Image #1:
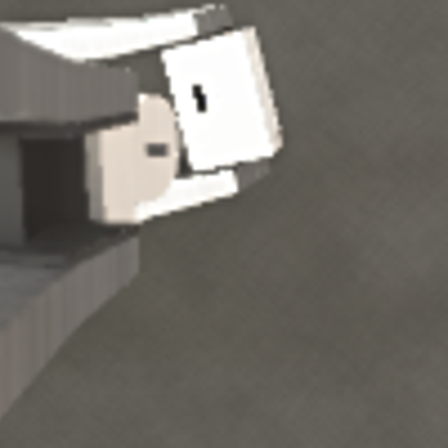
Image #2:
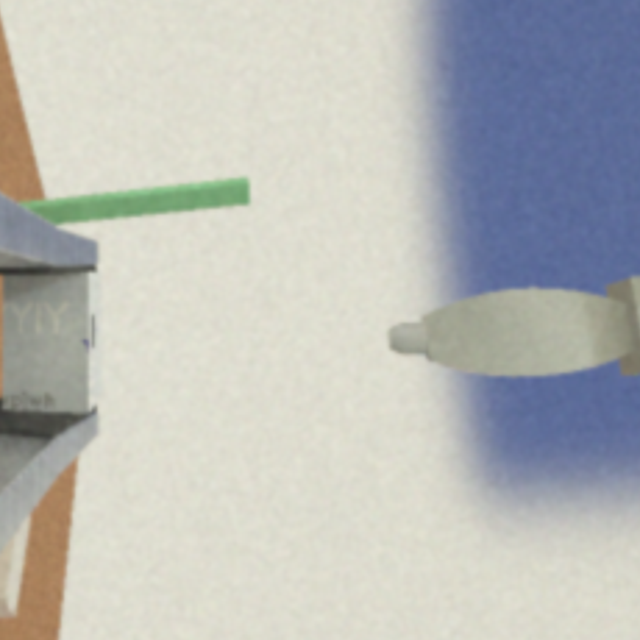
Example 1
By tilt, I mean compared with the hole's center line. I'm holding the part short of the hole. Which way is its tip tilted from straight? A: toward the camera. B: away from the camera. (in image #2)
B
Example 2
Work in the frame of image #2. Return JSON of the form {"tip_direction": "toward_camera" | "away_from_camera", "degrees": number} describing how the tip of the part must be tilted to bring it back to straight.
{"tip_direction": "toward_camera", "degrees": 4}
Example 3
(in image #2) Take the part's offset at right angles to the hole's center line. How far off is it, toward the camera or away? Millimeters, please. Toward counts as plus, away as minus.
-7.3 mm
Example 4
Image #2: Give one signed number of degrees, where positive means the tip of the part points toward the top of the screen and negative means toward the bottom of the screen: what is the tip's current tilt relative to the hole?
-4
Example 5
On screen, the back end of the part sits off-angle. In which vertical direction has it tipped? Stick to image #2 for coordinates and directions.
Up
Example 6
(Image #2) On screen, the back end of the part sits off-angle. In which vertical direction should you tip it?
Down
